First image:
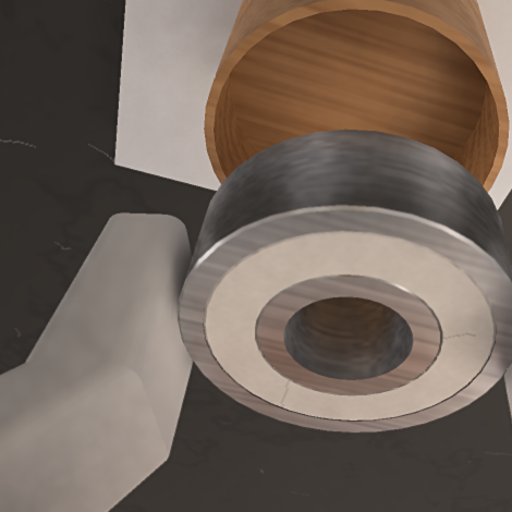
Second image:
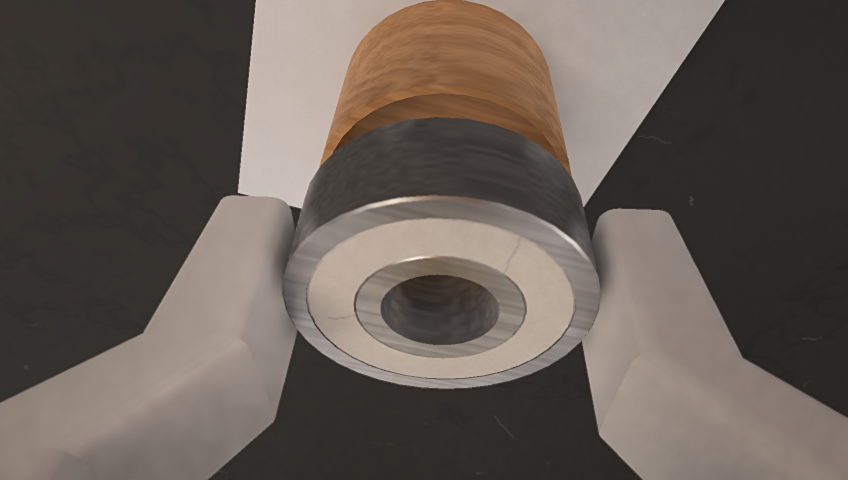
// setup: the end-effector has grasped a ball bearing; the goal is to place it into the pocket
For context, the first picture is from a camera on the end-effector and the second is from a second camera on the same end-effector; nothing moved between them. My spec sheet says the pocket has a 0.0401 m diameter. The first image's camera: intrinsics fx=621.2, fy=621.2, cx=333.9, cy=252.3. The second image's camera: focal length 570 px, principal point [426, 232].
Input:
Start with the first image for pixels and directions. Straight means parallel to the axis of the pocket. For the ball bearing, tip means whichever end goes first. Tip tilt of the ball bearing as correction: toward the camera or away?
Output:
As correction, the tip should be tilted 2° toward the camera.
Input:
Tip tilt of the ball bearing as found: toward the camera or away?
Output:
As found, the tip is tilted 2° away from the camera.
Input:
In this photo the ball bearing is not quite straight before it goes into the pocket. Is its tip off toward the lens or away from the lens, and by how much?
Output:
Away from the lens, 2°
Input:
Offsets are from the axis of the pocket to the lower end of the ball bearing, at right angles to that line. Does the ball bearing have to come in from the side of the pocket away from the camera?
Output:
Yes
